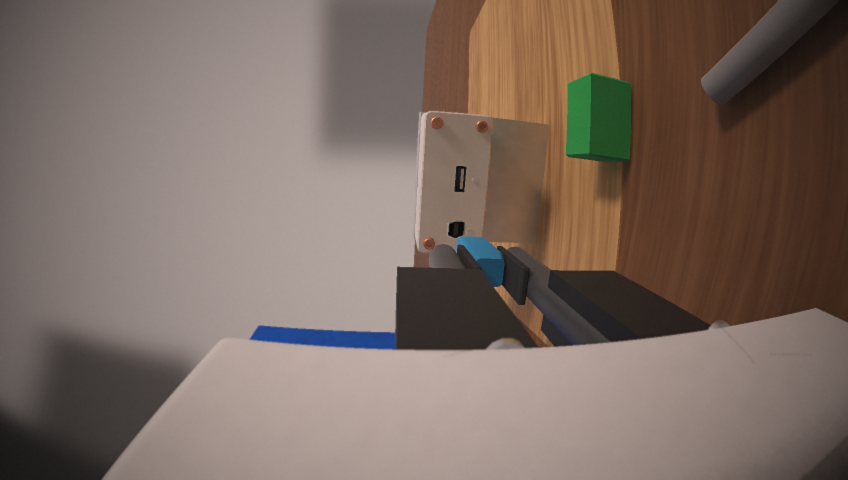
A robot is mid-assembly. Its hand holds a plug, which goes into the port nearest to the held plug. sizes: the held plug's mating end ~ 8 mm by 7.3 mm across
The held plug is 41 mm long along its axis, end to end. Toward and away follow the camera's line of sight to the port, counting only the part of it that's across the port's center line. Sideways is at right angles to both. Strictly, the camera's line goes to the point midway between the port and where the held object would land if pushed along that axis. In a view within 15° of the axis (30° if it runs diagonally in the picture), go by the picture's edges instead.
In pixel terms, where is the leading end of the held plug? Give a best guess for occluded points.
[465, 244]

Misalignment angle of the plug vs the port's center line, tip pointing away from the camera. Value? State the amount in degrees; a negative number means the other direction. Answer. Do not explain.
6

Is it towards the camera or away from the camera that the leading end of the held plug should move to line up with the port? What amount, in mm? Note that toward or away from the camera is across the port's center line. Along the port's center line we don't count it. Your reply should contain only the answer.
Away, 1 mm

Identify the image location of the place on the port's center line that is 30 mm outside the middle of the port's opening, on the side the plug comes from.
[468, 250]

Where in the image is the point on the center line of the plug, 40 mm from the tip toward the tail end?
[488, 271]

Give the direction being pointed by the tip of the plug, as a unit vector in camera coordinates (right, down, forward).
[-0.07, -0.21, 0.98]

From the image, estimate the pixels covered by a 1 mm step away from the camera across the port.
2.0

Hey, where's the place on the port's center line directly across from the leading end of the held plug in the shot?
[465, 245]

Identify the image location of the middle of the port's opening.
[456, 229]

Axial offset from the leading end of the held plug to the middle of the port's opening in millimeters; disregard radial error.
24 mm

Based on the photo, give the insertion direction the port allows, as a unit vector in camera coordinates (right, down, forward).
[-0.08, -0.31, 0.95]

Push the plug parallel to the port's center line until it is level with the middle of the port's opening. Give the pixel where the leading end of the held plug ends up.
[456, 228]
